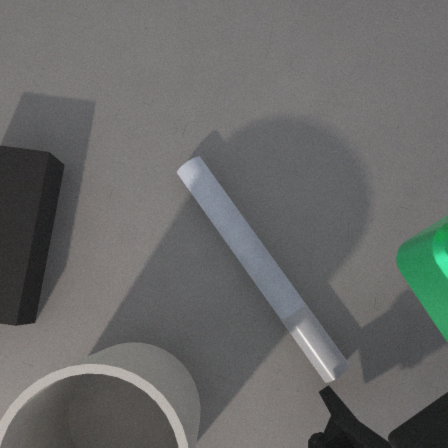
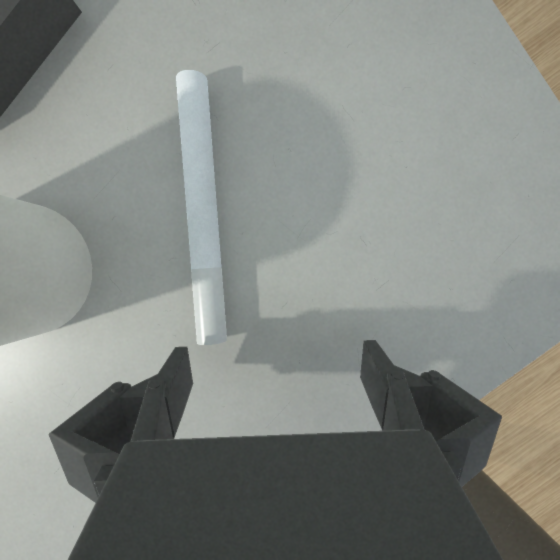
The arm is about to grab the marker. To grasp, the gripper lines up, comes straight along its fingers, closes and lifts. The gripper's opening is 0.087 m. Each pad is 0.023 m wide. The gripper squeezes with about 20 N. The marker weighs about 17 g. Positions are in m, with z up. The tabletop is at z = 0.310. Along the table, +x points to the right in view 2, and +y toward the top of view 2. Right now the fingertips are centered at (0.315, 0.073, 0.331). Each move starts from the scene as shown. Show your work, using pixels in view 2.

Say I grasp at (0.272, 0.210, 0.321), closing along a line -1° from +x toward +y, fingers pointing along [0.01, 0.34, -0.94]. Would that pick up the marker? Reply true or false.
Open fingertips: (108, 94) and (276, 99)
Their height above the table: 0.011 m
Way in: clear.
The fingers overlap it by 0.009 m from their tips.
Width at the pads: 0.016 m
Once gripped, the pads press on it about 10° from head-on.
Weight: about 17 g
Center of mass: (202, 213)
The pads can hold that.
Answer: true

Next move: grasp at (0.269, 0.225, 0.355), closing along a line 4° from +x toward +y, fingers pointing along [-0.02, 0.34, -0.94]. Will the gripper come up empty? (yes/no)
Open fingertips: (58, 21) and (270, 9)
Their height above the table: 0.045 m
Way in: clear.
Between the pads: nothing. They close 0.072 m to the side of it.
Answer: yes

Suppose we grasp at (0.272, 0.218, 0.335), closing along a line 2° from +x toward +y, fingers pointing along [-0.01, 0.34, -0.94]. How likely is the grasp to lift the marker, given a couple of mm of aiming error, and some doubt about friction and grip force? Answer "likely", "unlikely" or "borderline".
Open fingertips: (91, 64) and (275, 61)
Their height above the table: 0.025 m
Way in: clear.
Between the pads: nothing. They close 0.006 m short of it.
Answer: unlikely

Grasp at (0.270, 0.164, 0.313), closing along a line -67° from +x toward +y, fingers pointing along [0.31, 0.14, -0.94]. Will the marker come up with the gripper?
Open fingertips: (160, 115) and (225, 261)
Their height above the table: 0.003 m
Way in: a finger hits the marker at (199, 283).
Answer: No.
